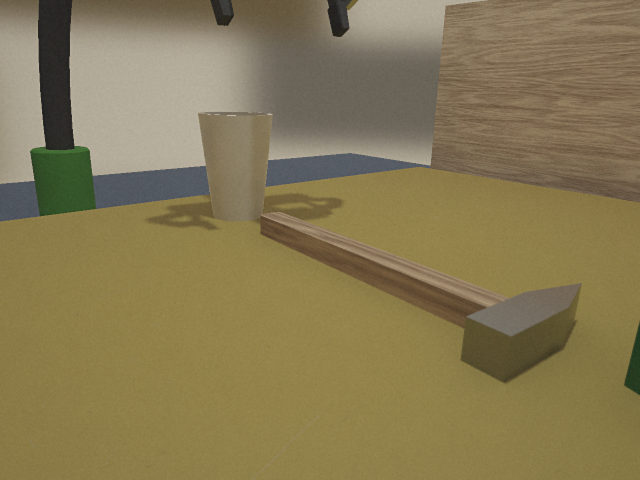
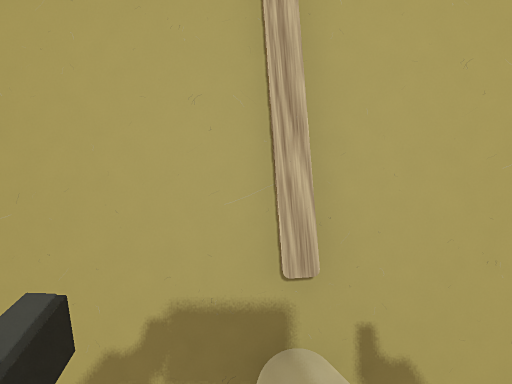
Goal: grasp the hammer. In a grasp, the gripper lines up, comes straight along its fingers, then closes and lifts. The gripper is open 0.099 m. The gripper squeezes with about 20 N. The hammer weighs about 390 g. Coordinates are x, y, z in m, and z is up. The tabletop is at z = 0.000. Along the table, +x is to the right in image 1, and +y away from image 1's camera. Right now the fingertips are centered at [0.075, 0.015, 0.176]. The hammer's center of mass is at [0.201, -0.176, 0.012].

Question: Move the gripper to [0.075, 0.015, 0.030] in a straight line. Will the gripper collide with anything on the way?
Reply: Yes.
